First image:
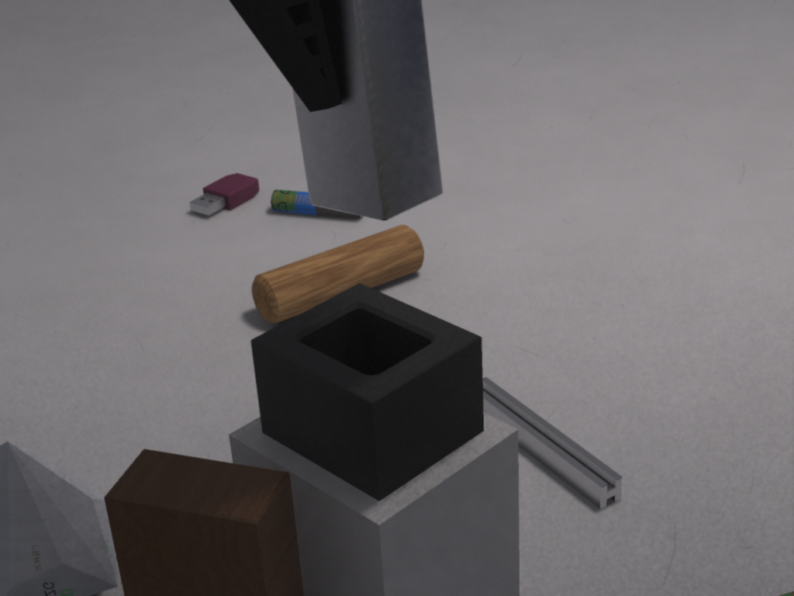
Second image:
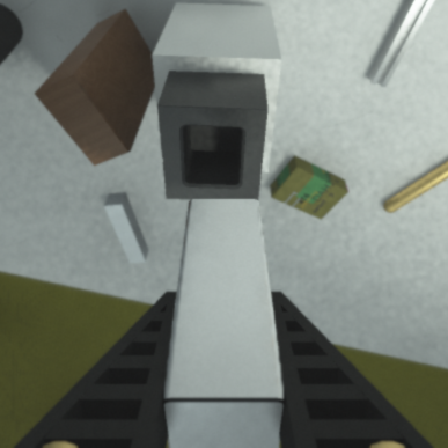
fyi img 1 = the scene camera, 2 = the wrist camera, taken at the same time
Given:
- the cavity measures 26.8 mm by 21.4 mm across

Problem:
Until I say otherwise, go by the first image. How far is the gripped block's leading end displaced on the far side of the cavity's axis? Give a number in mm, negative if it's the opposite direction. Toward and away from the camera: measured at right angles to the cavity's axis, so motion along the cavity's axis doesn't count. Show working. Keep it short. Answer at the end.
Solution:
The first image: tip at [376, 199], cavity at [365, 337]
The second image: tip at [223, 233], cavity at [212, 158]
Let g be the gap along the axis, d the offset away from the first image's camera, and s the offset to the right in the first image
s ≈ 5.0 mm
In the first image it looks 31.9 mm out along the axis: 0.86 g + 0.52 d = 31.9
In the second image it looks 22.1 mm out along the axis: 0.6 g - 0.63 d + 0.5 s = 22.1
Solving: g = 35.5 mm, d = 2.7 mm
=> 2.7

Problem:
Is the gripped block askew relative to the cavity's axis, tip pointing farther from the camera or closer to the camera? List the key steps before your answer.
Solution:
If it were straight, the gripped block would be seen about 65° from end-on
It's seen about 71° from end-on
Its back end leans 71 - 65 = 6° farther from the camera, so its tip points closer to the camera
=> closer

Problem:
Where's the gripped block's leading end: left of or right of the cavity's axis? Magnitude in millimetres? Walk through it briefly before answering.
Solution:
Tip at [376, 199], cavity at [365, 337]
Gap along the axis ≈ 35.7 mm
Pushed straight in, it lands at [385, 330]
Its miss has a component of 20.3 px right
Scale that way ≈ 4.05 px/mm
Offset = 20.3 / 4.05 = 5.0 mm
=> right, 5.0 mm
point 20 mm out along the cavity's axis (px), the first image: [359, 265]
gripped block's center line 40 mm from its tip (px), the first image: [353, 29]
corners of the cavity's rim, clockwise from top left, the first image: [296, 336], [358, 303], [434, 337], [372, 374]
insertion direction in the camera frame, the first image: [0.05, 0.87, 0.49]
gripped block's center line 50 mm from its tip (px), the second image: [223, 401]
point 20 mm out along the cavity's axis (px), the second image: [208, 194]
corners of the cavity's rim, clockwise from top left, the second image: [182, 126], [243, 129], [239, 187], [185, 185]
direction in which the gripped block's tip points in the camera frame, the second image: [0.00, -0.52, 0.85]
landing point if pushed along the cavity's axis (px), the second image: [226, 162]

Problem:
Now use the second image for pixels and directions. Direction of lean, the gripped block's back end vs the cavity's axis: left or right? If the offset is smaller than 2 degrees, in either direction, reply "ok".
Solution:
ok

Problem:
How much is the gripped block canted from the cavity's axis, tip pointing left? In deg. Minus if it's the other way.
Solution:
1
